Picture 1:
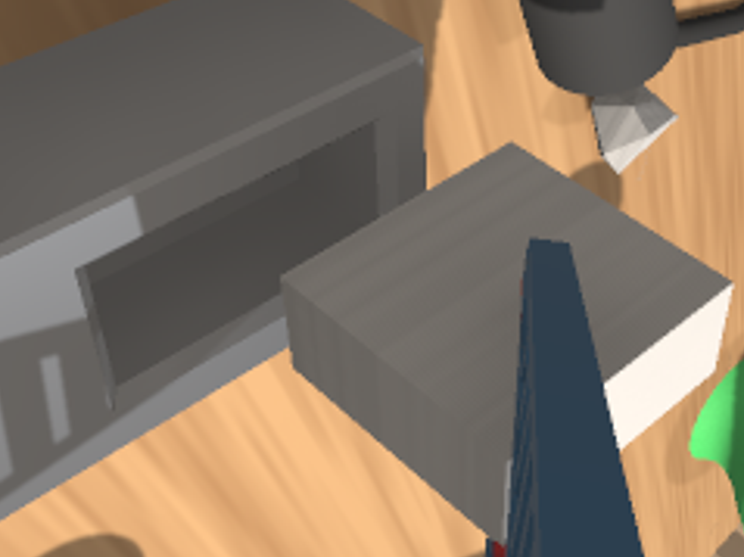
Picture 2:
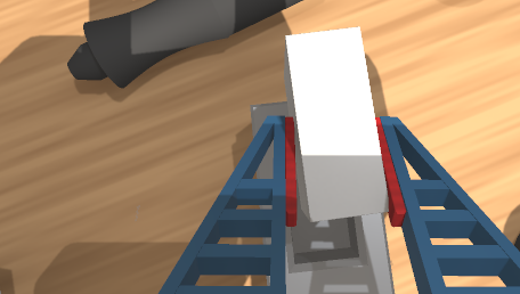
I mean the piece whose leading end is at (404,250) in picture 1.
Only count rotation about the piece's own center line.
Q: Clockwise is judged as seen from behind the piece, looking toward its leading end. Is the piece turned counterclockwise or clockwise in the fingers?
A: Counterclockwise
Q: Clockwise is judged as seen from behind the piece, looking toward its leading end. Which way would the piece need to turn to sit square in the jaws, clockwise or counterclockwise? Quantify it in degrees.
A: 7.7° clockwise
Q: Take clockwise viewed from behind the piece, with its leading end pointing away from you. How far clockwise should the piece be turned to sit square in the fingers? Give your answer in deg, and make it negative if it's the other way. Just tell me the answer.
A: 7.7
